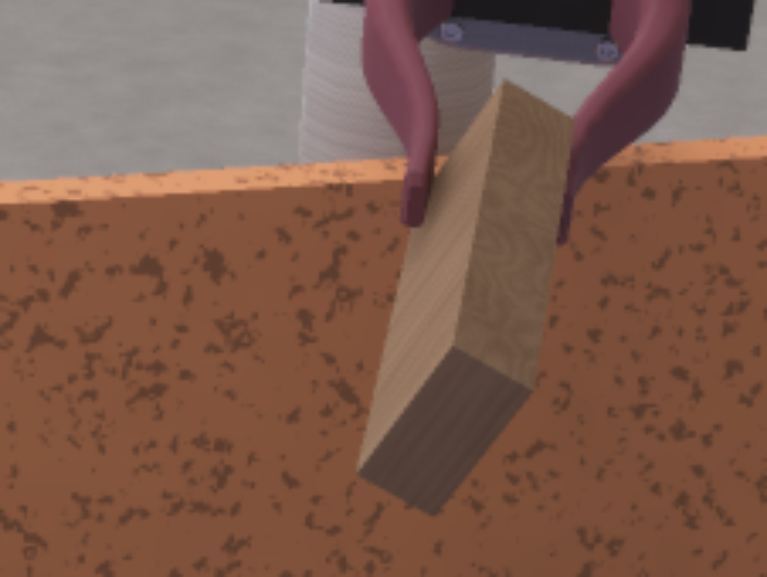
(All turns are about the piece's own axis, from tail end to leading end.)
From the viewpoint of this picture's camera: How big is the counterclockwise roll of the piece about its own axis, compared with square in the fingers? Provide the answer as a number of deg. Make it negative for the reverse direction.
-26
